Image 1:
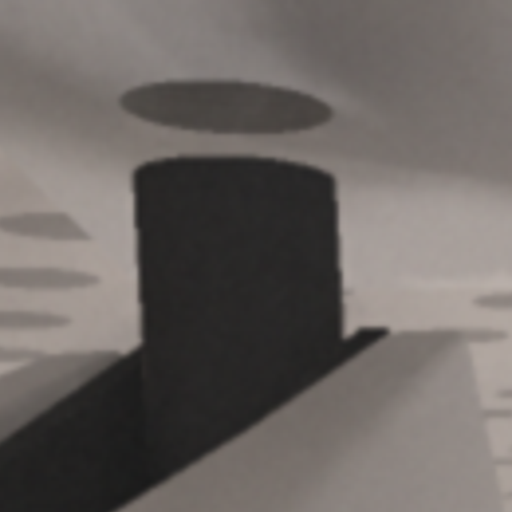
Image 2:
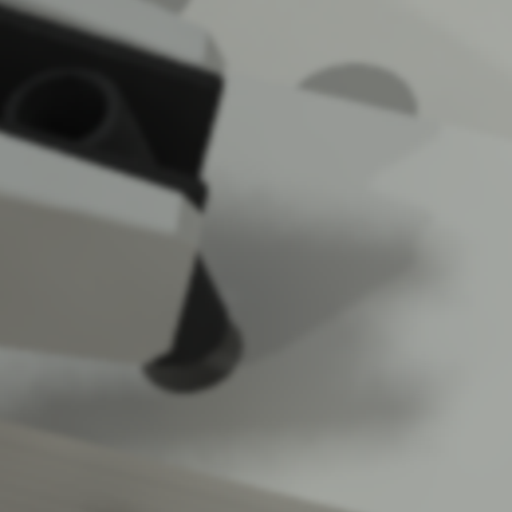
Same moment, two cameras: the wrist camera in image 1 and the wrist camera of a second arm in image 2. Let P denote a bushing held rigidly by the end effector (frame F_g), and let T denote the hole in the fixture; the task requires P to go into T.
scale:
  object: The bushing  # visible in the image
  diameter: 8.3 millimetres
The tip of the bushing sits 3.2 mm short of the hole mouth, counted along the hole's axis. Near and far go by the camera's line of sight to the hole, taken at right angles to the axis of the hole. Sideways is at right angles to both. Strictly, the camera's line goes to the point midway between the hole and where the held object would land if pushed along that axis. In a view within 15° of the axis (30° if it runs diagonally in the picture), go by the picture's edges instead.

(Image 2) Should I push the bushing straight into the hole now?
Yes. It's lined up and straight, so guide it straight in.
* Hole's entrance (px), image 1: (228, 108)
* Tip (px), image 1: (236, 178)
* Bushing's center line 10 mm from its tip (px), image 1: (248, 397)
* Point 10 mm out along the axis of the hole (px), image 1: (240, 326)
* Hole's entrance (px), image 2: (191, 350)
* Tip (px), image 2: (178, 325)
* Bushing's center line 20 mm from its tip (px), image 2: (87, 156)
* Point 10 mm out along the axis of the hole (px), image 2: (149, 274)
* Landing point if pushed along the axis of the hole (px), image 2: (191, 348)
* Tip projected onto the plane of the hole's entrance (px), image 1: (232, 108)
